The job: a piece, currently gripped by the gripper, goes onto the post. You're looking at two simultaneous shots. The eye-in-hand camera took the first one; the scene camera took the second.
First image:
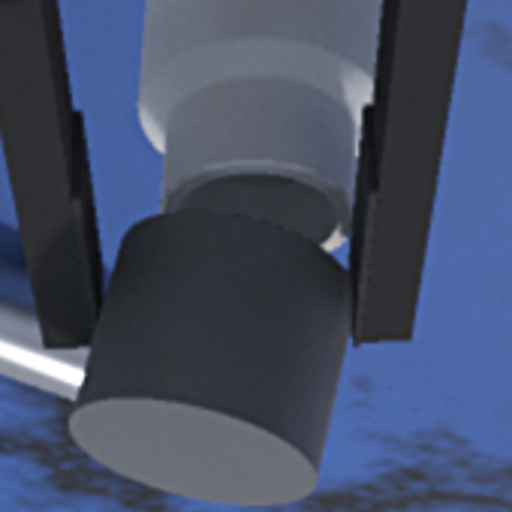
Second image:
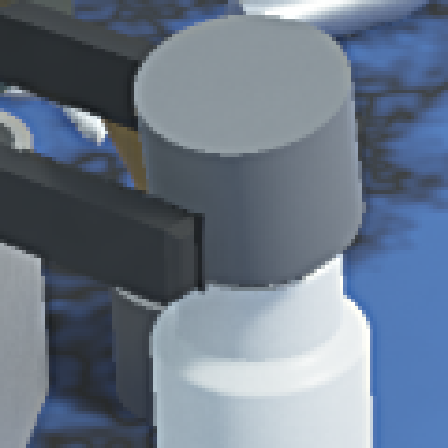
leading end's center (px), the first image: (238, 272)
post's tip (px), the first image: (257, 219)
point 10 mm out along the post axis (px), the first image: (254, 300)
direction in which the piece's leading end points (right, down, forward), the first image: [0.23, -0.89, 0.40]
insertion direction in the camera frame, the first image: [0.06, -0.88, 0.47]
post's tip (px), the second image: (257, 243)
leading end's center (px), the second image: (258, 215)
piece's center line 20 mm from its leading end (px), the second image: (243, 90)
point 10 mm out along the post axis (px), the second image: (254, 173)
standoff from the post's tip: 5.5 mm
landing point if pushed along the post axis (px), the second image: (259, 254)
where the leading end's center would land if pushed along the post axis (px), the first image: (240, 228)

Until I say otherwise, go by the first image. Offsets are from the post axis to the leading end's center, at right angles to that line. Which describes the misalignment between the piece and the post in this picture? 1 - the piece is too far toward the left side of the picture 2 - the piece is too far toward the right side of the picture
1

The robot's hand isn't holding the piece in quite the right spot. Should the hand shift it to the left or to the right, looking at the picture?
It should shift it to the right.

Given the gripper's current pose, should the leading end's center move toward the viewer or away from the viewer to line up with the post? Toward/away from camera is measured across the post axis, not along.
toward

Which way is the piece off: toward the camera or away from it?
Away from the camera, 1.9 mm.

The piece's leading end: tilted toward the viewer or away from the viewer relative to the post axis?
toward

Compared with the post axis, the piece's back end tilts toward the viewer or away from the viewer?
away

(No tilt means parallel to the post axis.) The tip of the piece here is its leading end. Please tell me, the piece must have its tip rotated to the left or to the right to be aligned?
To the left.

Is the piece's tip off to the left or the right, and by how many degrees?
The right, 10°

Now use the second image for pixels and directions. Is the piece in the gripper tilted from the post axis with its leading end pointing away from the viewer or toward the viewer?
away
